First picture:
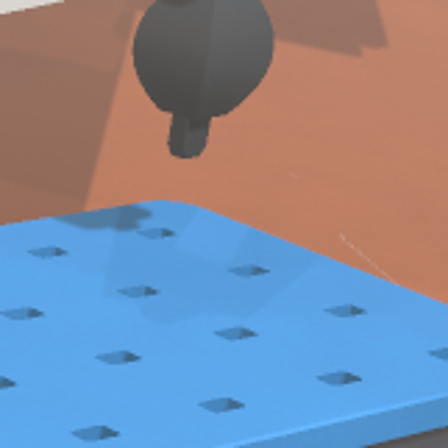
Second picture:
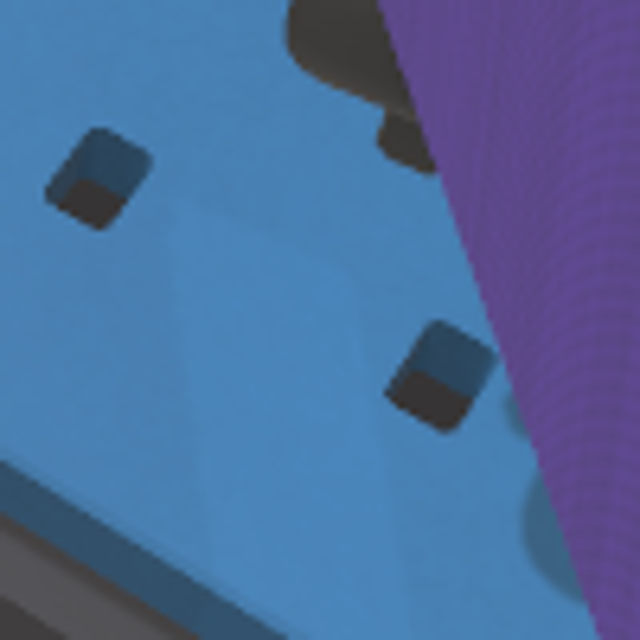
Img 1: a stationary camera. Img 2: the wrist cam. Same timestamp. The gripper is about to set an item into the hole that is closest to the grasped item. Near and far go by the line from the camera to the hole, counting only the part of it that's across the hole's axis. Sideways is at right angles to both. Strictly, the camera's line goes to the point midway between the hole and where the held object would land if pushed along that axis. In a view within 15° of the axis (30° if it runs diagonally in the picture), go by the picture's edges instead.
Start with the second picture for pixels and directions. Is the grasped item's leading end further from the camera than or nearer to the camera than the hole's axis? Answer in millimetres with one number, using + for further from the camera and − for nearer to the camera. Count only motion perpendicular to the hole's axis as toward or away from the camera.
2.5

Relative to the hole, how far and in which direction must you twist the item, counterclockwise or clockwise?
Twist it 8° clockwise.

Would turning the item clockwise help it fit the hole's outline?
Yes.

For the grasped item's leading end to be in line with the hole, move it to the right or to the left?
Right

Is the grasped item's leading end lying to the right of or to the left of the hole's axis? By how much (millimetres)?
Left, 4.6 mm
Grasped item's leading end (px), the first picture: (185, 155)
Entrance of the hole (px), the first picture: (156, 233)
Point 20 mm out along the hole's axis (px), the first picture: (176, 92)
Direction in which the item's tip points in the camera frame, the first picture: [-0.11, 0.91, 0.41]
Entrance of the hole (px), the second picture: (442, 376)
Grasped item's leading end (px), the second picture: (421, 135)
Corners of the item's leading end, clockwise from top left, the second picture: (408, 92), (461, 114), (434, 178), (380, 156)
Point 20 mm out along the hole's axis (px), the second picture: (549, 121)
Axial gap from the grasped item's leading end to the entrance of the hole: 12.7 mm
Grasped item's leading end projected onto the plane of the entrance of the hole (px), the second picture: (361, 293)
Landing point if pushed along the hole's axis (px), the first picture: (172, 245)

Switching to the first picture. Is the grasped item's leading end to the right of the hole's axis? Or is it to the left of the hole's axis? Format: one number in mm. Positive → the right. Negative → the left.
2.4
